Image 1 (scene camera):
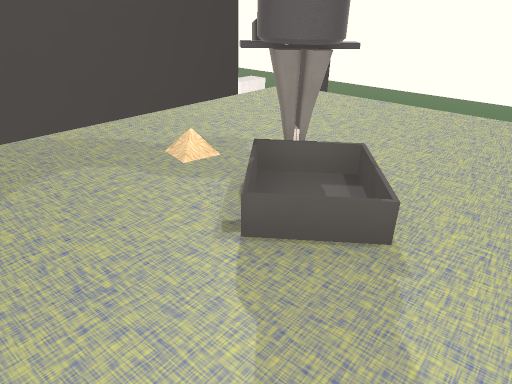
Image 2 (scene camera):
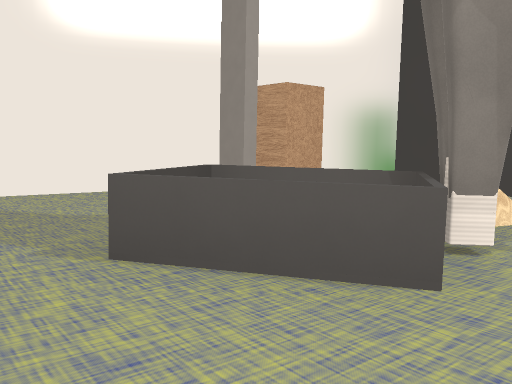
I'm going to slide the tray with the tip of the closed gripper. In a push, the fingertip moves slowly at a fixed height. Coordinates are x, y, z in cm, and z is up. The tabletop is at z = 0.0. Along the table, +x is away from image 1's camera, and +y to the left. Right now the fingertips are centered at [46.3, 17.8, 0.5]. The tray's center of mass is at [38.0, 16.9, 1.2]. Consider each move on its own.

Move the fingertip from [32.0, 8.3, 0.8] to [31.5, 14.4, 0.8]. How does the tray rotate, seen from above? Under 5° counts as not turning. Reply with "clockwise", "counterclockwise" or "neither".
clockwise

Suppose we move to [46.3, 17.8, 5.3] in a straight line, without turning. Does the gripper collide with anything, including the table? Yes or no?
No

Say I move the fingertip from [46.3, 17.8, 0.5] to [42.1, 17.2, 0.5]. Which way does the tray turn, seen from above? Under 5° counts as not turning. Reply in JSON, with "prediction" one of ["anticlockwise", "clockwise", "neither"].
{"prediction": "neither"}
